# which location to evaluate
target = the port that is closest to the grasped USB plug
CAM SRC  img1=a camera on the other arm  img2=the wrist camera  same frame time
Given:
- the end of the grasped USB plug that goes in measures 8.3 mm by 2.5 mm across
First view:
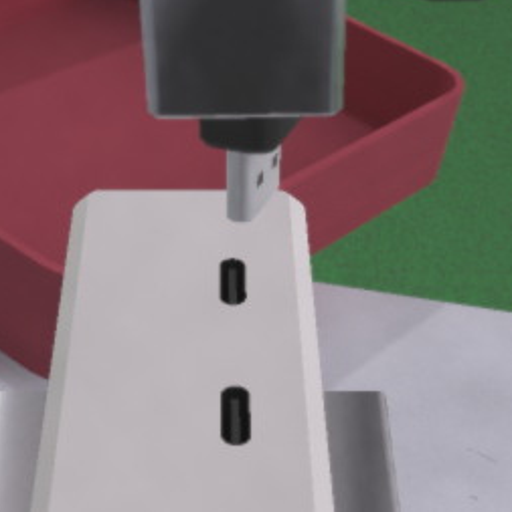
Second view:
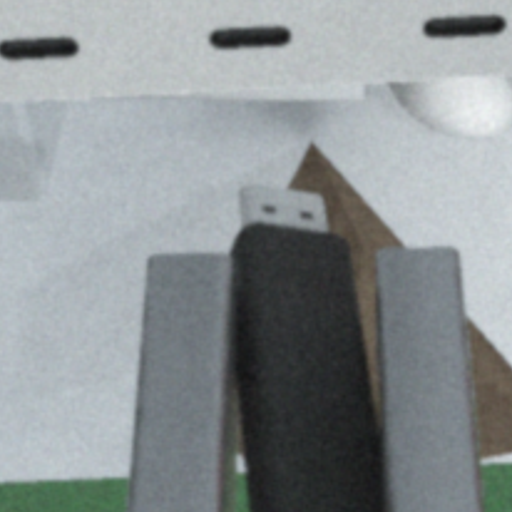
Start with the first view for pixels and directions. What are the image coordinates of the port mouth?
[235, 415]
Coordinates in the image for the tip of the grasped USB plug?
[253, 202]
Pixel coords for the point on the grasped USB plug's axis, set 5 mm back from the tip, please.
[253, 149]
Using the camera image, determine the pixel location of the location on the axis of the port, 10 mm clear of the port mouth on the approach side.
[236, 331]
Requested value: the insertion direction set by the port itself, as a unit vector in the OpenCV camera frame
[0.00, 0.76, 0.65]
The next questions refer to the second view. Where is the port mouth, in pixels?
[250, 37]
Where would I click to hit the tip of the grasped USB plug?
[280, 196]
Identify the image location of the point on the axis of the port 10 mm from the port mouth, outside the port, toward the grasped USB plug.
[249, 104]
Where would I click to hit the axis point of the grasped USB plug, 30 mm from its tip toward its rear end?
[312, 454]
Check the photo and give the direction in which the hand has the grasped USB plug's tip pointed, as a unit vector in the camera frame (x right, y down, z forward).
[-0.11, -0.75, 0.66]
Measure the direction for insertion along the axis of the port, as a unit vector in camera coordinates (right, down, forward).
[-0.02, -0.75, 0.66]
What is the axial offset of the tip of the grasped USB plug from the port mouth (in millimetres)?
21.6 mm
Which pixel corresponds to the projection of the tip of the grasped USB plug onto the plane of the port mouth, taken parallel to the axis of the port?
[280, 45]
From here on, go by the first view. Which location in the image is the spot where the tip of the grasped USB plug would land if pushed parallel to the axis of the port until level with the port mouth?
[248, 394]
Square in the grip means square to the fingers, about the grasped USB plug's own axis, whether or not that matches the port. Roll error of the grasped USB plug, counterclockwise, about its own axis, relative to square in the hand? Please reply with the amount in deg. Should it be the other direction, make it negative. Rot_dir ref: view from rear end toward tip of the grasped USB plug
-20
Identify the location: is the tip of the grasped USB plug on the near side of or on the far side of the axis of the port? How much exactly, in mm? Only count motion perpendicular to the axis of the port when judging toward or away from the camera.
far side, 3.0 mm
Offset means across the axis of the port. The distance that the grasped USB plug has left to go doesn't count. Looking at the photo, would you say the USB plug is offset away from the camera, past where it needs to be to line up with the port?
Yes
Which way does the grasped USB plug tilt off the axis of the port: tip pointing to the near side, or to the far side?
near side
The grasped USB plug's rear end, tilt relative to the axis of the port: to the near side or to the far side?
far side
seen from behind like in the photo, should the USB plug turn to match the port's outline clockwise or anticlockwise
anticlockwise
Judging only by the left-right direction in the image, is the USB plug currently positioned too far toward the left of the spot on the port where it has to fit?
No
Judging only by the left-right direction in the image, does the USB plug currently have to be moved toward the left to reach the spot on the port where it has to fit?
Yes
